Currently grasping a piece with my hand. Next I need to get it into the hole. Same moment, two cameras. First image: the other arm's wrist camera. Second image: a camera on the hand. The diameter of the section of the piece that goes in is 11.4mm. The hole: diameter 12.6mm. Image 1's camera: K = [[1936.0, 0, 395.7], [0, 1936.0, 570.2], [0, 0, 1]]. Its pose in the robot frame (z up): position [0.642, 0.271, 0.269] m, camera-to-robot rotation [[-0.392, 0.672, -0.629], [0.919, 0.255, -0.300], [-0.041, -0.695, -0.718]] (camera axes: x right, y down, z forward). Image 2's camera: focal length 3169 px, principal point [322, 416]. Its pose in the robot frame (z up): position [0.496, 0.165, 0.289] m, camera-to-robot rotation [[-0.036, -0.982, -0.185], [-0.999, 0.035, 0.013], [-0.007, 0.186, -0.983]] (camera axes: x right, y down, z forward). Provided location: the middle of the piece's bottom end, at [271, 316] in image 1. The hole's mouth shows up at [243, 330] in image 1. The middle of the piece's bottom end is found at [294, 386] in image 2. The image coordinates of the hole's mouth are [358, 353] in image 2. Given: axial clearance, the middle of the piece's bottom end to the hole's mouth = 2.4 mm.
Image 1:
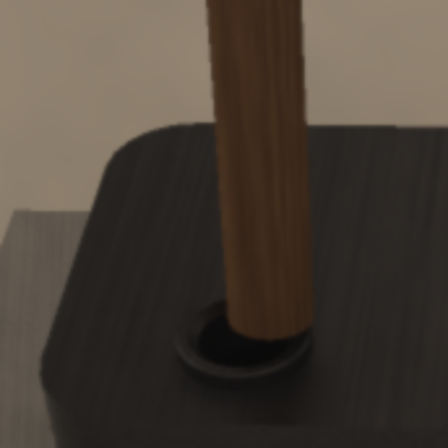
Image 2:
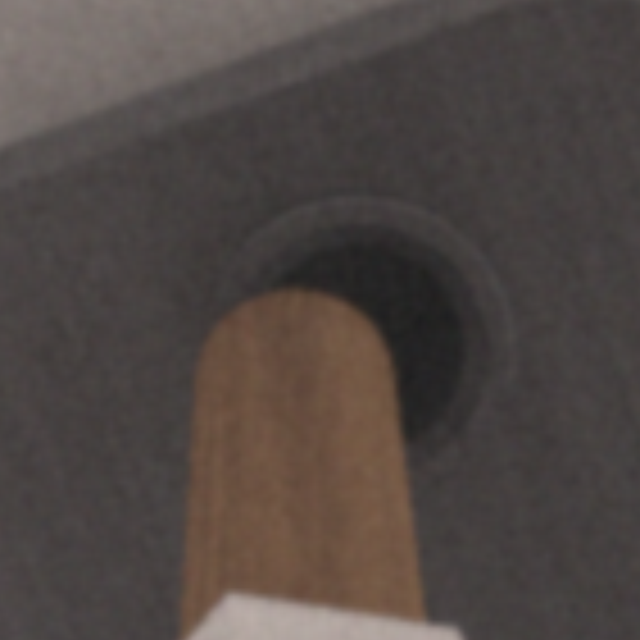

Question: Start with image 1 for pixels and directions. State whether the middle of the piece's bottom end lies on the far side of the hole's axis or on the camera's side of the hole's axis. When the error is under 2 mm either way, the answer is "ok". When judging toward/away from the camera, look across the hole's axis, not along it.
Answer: ok

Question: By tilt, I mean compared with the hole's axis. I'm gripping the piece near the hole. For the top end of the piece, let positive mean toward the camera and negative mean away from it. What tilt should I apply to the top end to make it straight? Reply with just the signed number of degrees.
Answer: 7.3

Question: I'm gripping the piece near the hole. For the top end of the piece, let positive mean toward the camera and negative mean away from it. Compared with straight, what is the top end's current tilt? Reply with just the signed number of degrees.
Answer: -7.3
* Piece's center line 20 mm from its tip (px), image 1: [263, 180]
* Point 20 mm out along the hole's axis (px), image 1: [228, 207]
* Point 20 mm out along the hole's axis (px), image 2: [360, 418]
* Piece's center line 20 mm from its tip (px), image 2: [298, 505]
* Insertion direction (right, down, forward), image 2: [0.01, -0.19, 0.98]
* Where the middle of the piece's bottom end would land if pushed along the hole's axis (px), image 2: [295, 378]
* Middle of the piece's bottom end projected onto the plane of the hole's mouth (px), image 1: [273, 330]

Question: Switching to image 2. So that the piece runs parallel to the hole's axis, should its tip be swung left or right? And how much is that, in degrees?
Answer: 1.5 degrees right

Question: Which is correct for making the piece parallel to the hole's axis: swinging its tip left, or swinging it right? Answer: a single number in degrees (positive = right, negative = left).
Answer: 1.5
